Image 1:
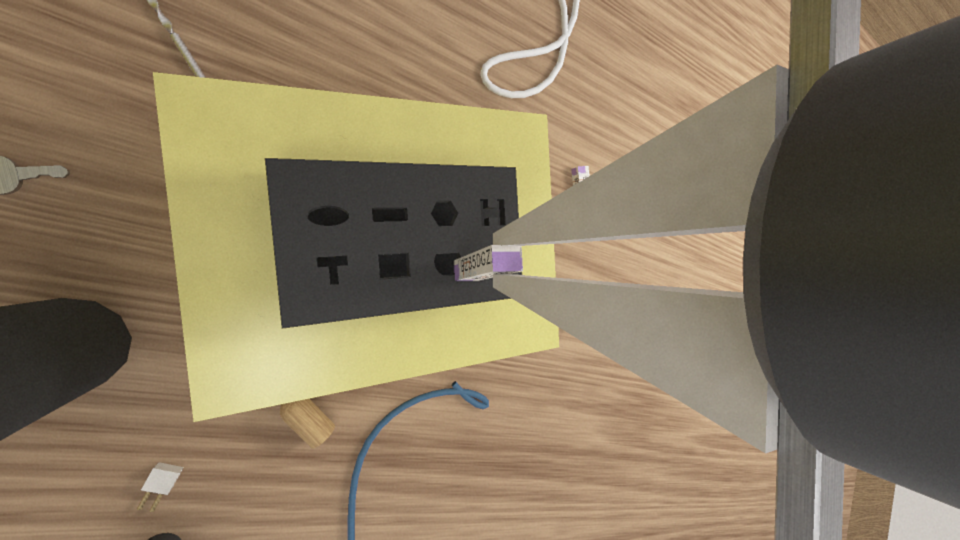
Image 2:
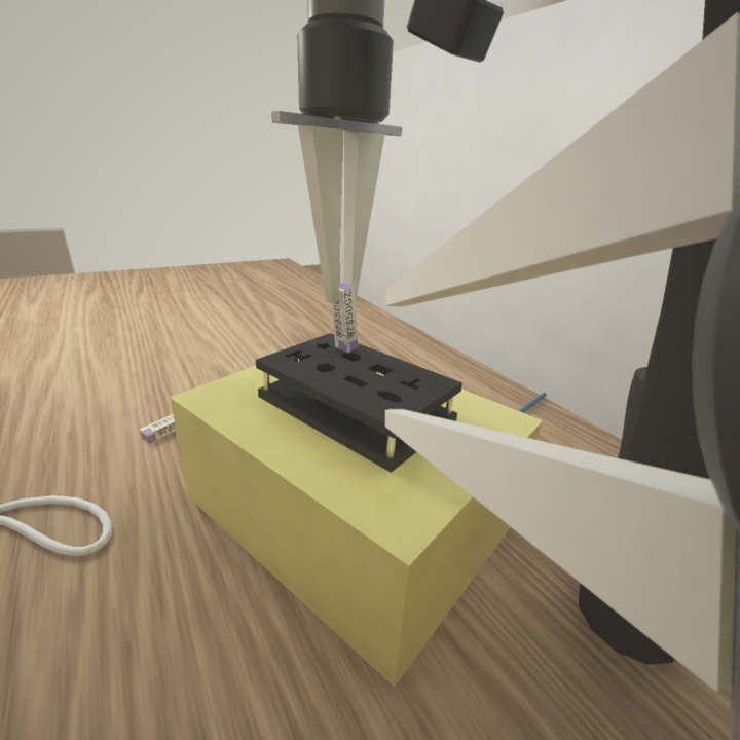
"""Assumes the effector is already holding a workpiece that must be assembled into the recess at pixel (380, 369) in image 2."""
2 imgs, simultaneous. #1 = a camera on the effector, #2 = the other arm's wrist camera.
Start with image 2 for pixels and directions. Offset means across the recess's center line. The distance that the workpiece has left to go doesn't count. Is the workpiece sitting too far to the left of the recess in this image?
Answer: Yes

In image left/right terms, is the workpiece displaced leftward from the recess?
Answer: Yes

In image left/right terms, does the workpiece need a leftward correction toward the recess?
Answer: No

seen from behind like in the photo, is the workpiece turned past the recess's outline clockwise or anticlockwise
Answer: clockwise

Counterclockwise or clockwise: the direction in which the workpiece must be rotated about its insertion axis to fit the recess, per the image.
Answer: counterclockwise

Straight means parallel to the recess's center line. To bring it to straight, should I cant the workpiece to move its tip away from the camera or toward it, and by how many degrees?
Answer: Tip toward the camera, 6°

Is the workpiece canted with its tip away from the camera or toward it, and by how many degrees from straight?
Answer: Tip away from the camera, 6°

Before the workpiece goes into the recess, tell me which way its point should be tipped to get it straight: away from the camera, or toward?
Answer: Toward

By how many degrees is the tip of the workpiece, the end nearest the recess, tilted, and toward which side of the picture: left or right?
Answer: 5° to the right

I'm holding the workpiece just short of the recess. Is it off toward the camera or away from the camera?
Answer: It's off away from the camera.

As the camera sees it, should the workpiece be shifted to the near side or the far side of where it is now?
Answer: the near side

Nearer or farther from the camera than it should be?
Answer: farther
